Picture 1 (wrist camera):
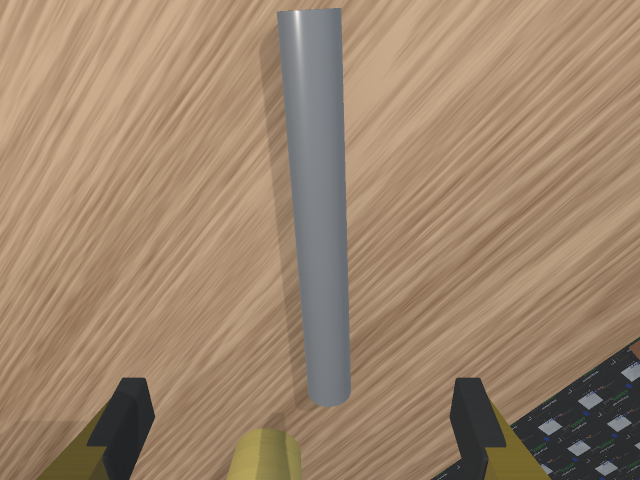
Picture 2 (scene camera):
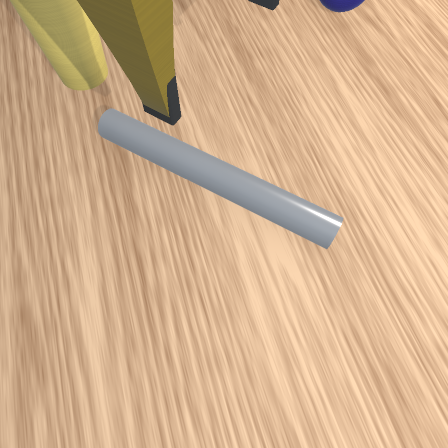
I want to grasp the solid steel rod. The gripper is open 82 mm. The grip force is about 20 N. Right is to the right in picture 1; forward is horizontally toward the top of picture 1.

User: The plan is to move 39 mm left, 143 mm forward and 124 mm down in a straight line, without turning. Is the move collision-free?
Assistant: No
